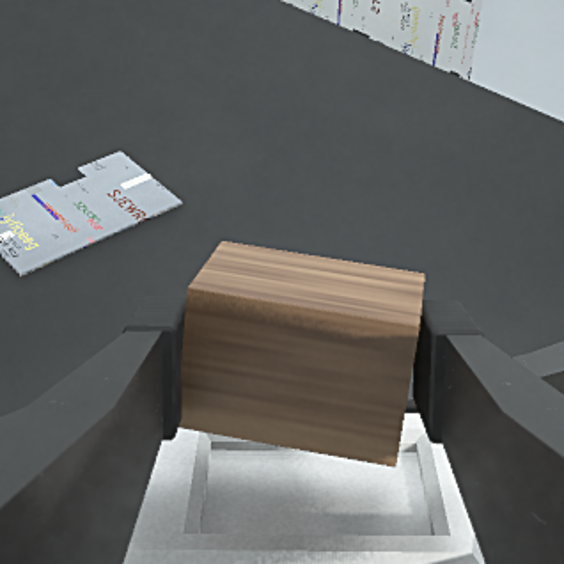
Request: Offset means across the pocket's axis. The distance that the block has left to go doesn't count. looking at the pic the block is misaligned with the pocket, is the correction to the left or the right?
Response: to the right
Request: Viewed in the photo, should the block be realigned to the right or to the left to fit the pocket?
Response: Right
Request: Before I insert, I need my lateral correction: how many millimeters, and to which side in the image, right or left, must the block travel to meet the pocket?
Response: 3.4 mm, right
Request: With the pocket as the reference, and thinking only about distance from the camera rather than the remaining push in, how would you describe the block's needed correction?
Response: Closer to the camera
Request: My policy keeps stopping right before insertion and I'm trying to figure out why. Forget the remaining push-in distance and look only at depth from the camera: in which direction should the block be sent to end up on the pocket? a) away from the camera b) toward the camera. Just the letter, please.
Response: b
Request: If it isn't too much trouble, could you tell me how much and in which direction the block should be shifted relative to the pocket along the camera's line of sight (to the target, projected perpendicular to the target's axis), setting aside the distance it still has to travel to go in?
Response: 0.8 mm toward the camera
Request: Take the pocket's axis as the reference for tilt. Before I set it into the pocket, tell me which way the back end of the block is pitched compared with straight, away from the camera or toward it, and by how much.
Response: Away from the camera by 4°
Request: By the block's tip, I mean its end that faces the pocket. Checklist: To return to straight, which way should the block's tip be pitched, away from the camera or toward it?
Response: The tip should be pitched 4° away from the camera.
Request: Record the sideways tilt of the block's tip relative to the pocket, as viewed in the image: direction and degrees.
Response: Left, 5°
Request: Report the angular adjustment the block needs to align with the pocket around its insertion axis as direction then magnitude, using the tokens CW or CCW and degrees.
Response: CCW 10
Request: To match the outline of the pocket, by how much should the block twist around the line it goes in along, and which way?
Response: Anticlockwise, 10°.
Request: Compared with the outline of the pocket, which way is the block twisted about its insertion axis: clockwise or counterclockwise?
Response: It's twisted clockwise.
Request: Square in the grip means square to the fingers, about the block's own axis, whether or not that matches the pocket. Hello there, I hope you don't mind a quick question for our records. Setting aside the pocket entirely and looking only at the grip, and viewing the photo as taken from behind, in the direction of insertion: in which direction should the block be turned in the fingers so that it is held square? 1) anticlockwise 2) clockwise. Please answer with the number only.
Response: 1
